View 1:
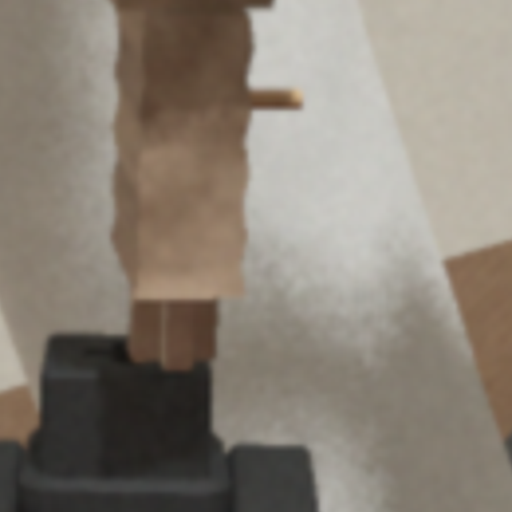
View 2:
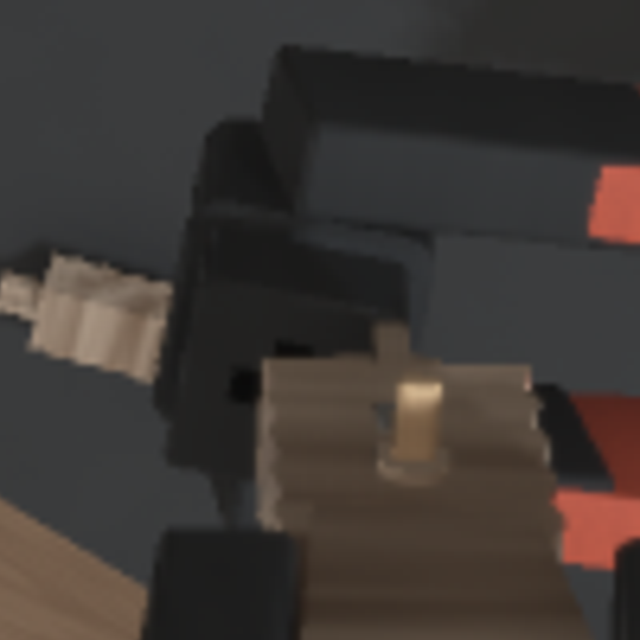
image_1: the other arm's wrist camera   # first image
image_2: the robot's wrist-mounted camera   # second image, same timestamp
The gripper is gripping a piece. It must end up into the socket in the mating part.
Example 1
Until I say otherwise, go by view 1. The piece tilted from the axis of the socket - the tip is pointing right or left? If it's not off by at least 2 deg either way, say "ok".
ok

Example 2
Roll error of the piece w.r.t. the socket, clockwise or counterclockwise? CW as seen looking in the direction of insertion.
Counterclockwise

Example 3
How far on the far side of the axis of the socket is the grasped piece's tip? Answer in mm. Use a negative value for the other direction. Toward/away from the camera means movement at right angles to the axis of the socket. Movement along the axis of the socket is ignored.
-5.6

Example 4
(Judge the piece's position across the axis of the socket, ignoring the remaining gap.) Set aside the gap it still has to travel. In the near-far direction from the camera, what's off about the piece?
It's too near the camera.

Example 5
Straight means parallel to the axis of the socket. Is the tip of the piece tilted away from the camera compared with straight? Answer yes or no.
yes
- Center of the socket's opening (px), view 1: (127, 352)
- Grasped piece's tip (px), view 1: (172, 356)
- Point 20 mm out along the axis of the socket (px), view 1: (132, 97)
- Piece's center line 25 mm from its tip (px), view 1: (181, 26)
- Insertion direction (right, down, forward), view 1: [-0.02, 0.99, 0.15]
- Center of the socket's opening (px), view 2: (285, 393)
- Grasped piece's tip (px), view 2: (386, 369)
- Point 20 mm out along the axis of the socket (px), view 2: (264, 553)
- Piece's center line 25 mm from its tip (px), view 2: (414, 579)
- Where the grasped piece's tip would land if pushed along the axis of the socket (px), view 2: (386, 361)
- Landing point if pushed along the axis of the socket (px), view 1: (171, 371)
